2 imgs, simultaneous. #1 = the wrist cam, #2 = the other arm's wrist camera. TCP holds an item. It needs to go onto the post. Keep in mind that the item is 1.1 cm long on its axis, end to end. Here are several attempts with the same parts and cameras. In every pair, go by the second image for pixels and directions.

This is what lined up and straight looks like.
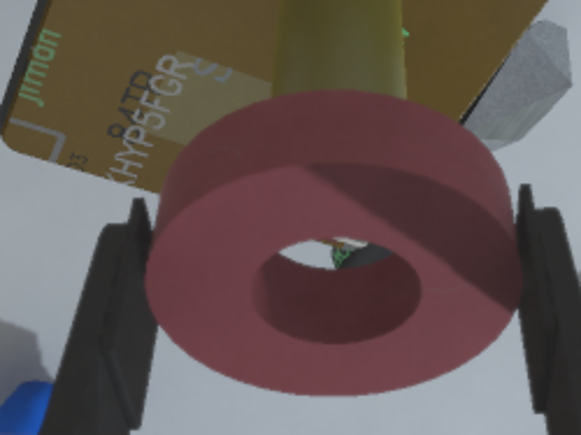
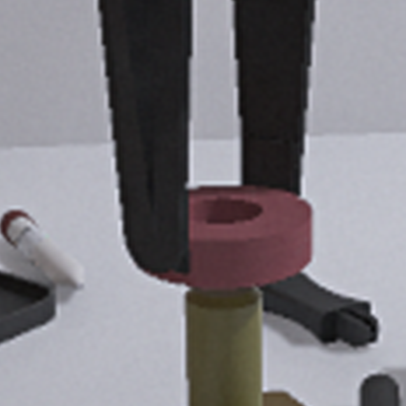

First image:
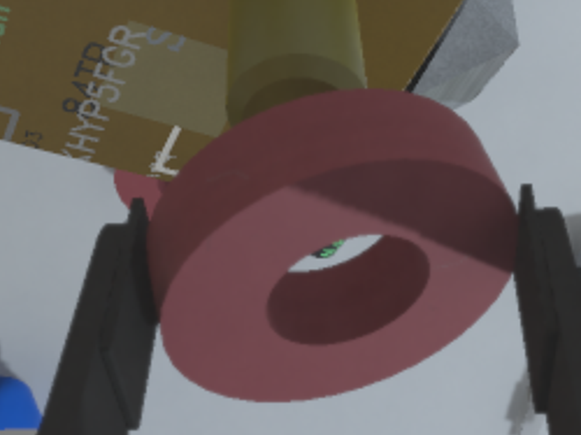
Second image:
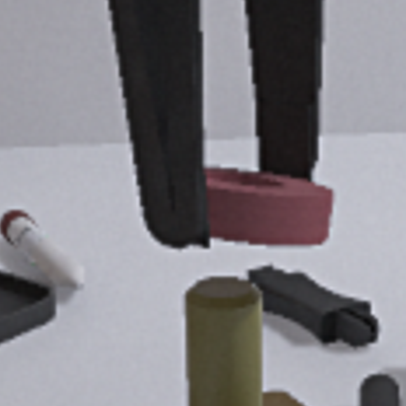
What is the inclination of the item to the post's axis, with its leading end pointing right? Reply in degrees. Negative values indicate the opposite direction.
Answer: -8

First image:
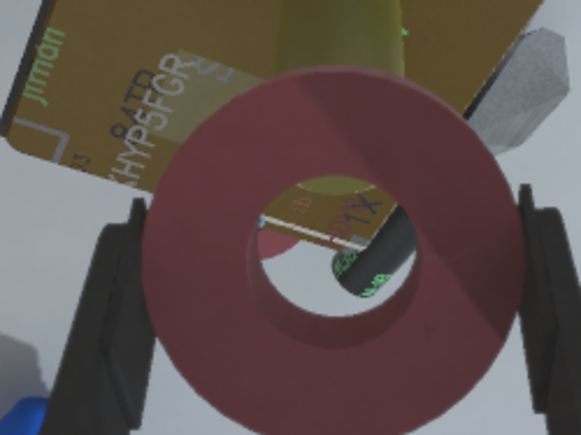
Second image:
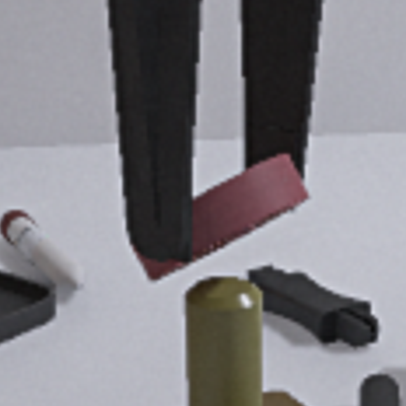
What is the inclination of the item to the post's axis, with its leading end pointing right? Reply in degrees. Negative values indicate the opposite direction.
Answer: 27

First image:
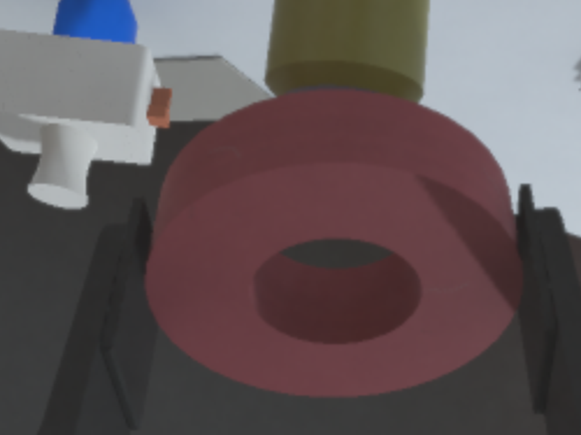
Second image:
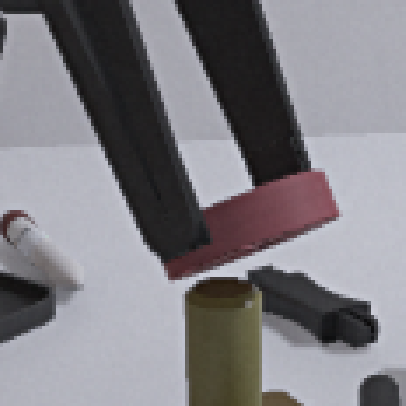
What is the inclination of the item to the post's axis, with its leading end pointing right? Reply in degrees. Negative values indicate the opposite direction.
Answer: 20
